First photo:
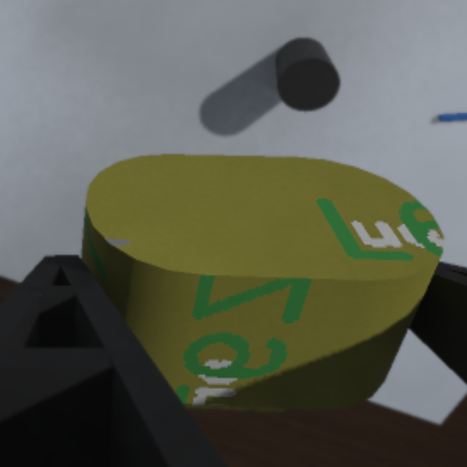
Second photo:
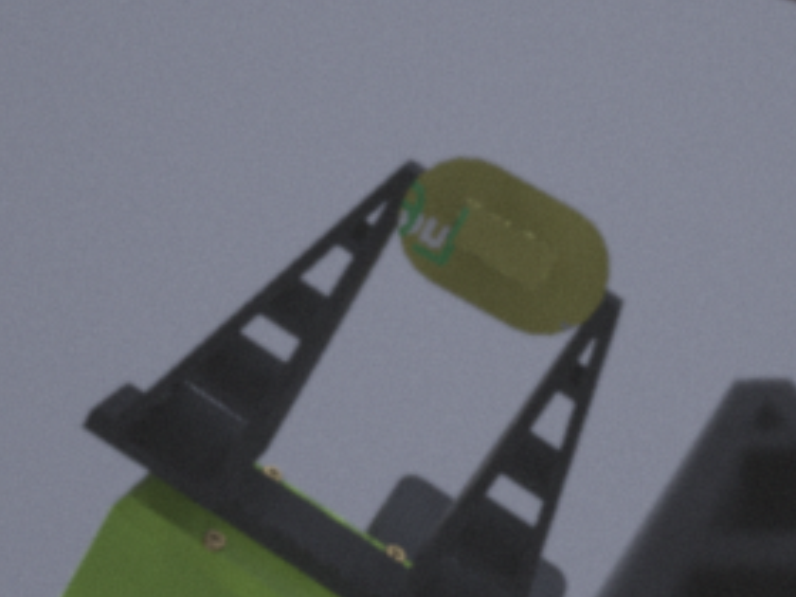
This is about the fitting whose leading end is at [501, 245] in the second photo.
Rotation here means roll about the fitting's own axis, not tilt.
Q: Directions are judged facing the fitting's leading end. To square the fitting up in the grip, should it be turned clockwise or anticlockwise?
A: Clockwise

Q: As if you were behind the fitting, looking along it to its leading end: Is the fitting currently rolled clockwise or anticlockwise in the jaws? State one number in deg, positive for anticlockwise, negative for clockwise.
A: -4

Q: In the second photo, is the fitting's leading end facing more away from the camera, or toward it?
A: Toward

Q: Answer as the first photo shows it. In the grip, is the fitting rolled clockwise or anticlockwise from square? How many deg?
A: Clockwise, 4°

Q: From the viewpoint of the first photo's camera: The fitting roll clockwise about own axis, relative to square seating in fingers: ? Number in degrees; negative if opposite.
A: +4
